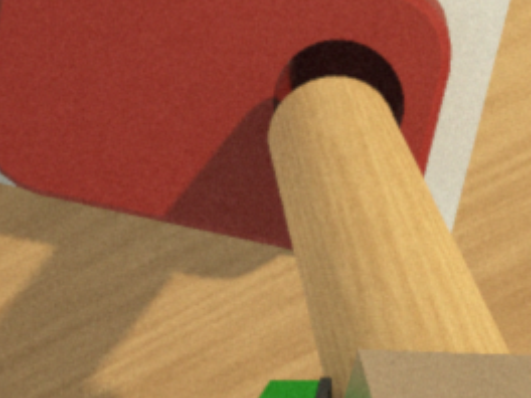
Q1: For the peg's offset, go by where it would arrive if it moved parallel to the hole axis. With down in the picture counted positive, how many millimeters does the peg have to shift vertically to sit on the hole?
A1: -4 mm
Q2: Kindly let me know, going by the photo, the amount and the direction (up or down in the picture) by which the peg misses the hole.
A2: Down, 4 mm
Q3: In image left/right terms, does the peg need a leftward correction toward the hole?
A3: No
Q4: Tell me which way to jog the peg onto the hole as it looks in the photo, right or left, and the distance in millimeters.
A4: Right, 1 millimeter
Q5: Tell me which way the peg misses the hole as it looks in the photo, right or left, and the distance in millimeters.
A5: Left, 1 millimeter
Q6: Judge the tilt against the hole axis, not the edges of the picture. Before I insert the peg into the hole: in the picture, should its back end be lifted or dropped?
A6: Lifted
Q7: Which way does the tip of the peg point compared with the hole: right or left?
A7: Left
